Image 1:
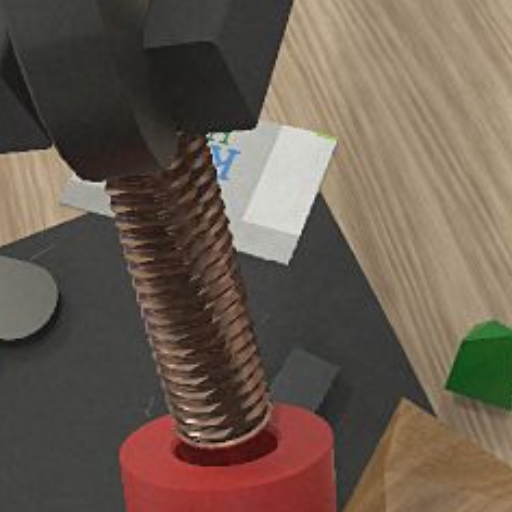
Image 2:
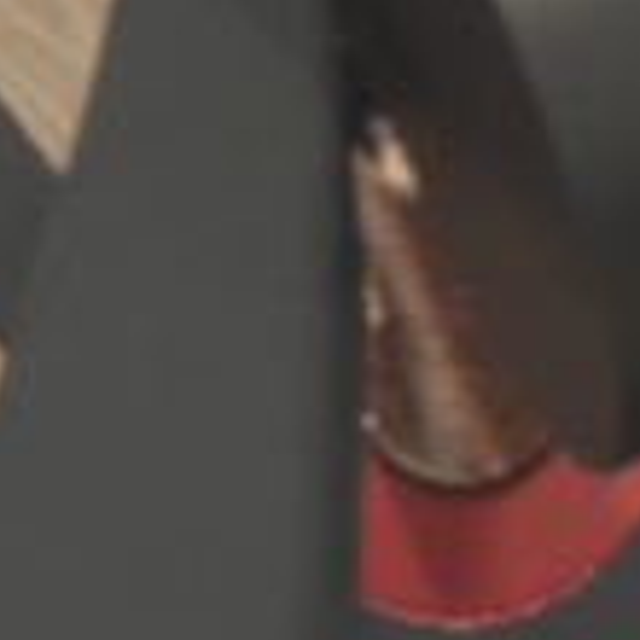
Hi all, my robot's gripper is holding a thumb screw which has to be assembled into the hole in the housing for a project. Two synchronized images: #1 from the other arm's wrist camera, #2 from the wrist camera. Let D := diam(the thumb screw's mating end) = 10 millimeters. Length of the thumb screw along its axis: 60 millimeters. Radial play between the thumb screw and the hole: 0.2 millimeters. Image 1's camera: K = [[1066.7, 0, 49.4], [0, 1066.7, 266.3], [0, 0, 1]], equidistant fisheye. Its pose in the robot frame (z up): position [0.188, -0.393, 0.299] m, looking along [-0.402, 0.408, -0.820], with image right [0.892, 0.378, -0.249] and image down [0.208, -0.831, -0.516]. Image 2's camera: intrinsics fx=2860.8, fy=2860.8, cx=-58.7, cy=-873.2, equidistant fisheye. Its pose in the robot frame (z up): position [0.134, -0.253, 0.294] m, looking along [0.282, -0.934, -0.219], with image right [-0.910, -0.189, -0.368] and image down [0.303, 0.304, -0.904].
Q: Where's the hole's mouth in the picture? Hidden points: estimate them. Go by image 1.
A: [225, 442]

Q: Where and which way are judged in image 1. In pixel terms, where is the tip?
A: [224, 420]

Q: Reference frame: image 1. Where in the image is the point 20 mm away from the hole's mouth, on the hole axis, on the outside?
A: [205, 245]

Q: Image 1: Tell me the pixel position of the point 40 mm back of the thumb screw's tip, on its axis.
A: [119, 31]

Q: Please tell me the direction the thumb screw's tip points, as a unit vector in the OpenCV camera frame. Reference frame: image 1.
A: [0.29, 0.86, 0.43]

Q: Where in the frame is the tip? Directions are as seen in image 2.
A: [464, 392]

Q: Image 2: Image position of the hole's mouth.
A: [464, 395]

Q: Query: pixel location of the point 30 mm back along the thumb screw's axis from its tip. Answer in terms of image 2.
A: [453, 109]

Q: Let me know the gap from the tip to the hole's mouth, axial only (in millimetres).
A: 2.3 mm

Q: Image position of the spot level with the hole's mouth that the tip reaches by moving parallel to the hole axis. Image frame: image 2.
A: [464, 397]

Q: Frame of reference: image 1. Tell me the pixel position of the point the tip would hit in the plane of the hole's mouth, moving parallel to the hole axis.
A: [226, 441]

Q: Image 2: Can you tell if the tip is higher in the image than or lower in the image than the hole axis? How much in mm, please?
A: lower, 0.1 mm

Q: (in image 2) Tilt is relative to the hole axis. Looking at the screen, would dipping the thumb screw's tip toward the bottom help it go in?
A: No

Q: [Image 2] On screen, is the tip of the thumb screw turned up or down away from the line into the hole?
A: down
